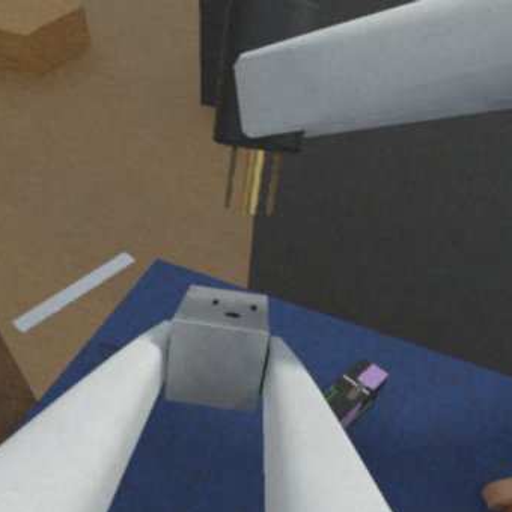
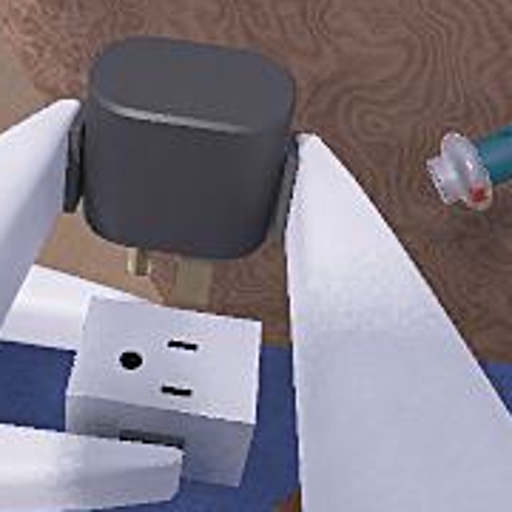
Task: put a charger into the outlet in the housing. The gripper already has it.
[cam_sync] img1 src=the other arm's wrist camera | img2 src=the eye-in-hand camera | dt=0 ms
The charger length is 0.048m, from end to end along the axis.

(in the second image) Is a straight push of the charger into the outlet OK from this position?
Yes. It's lined up and straight, so guide it straight in.
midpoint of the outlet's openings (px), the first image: (233, 309)
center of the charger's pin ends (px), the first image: (247, 212)
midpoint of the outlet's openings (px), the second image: (157, 364)
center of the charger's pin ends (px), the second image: (168, 273)
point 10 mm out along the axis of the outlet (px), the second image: (160, 335)
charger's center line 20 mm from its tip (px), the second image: (177, 200)
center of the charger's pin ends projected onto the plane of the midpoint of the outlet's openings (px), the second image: (157, 364)
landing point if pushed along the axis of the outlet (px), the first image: (233, 309)
